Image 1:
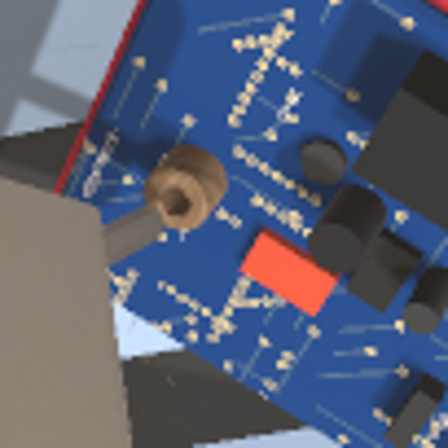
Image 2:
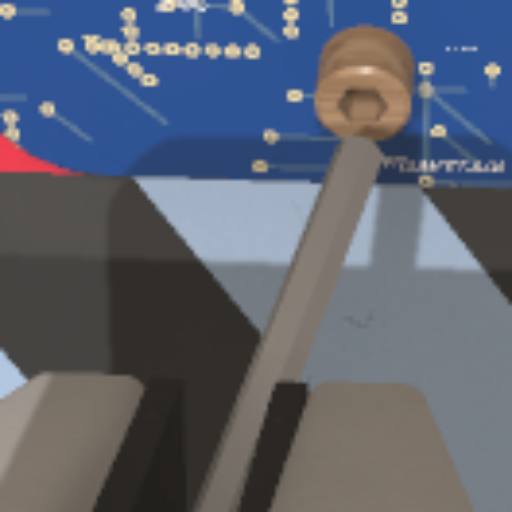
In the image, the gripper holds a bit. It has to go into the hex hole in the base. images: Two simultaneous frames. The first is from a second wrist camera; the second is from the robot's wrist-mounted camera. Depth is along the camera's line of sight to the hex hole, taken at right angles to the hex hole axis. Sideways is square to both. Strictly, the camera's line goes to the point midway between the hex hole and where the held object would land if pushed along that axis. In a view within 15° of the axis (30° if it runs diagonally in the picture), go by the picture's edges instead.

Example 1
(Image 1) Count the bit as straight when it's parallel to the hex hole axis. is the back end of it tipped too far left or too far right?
left
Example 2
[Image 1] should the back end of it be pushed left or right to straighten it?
right
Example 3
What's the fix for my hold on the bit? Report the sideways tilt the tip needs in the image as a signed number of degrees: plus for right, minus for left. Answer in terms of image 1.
-12°
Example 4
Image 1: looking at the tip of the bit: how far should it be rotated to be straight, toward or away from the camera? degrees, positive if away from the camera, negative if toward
-11°
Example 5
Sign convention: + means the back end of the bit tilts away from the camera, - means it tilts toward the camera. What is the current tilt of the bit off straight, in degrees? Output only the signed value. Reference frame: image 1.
-11
